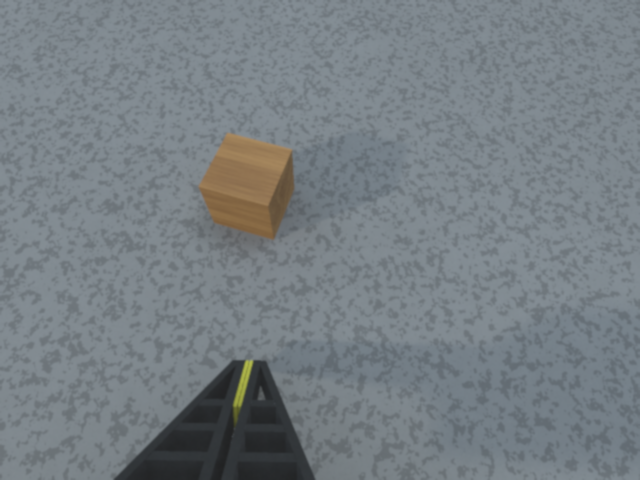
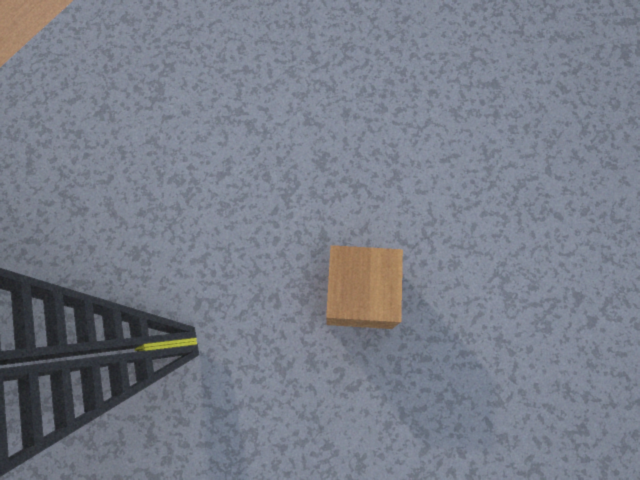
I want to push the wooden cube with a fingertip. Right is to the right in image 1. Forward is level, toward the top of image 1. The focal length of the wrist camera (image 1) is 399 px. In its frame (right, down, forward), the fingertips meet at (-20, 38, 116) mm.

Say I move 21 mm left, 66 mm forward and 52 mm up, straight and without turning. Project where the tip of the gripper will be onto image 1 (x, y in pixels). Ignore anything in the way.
(159, 59)

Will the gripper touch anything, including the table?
No.

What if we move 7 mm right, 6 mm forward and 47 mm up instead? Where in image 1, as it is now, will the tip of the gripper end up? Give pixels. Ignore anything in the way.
(257, 299)
